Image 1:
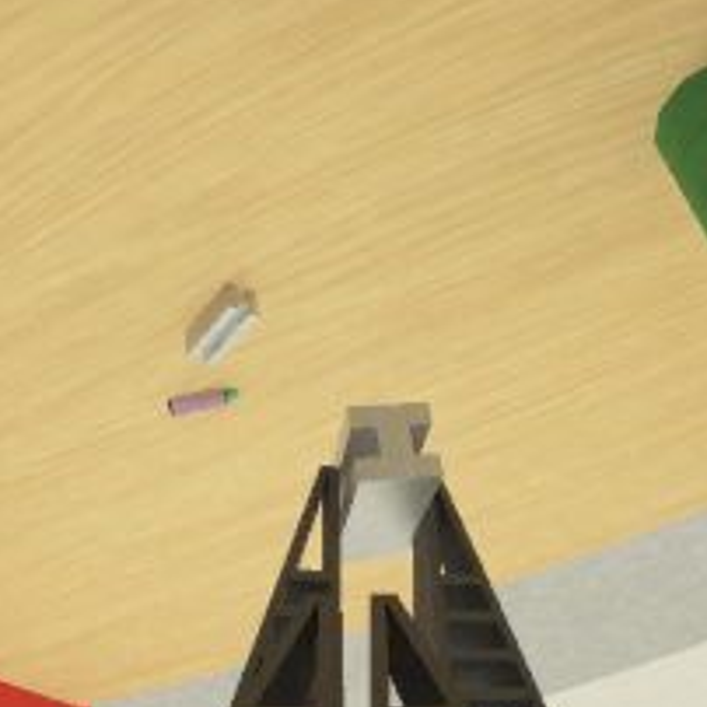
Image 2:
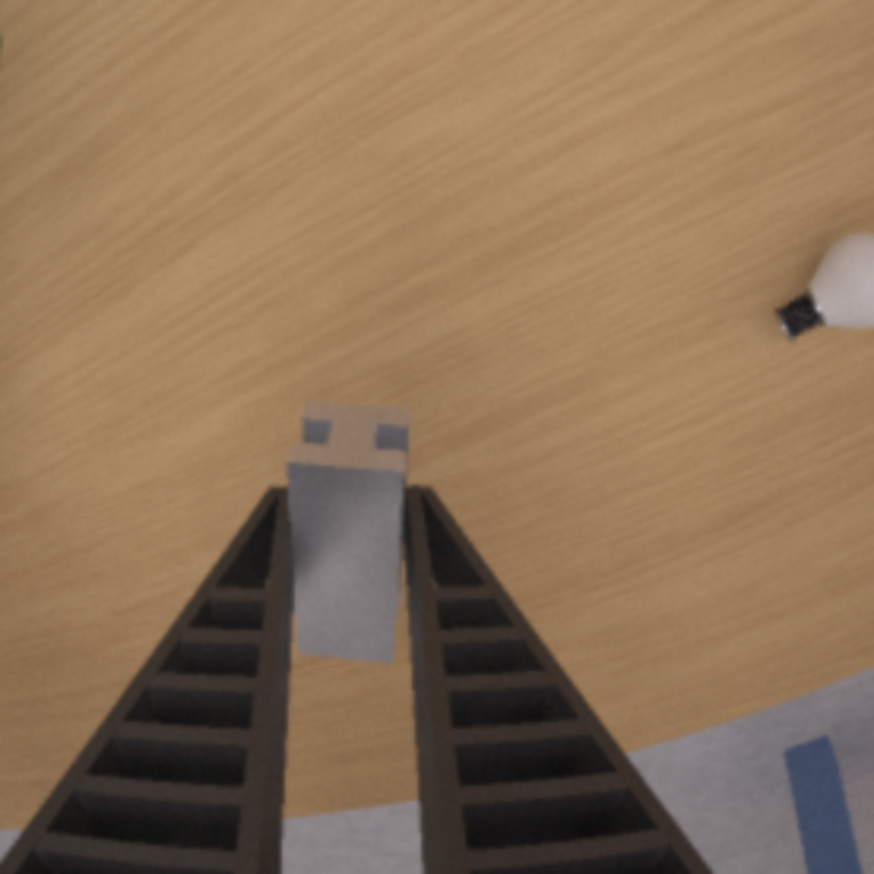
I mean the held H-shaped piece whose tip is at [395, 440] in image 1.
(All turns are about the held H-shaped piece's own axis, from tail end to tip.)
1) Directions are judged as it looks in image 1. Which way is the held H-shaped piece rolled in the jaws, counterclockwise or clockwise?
Counterclockwise

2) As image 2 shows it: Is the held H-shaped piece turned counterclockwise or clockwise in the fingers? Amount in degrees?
7.9 deg clockwise
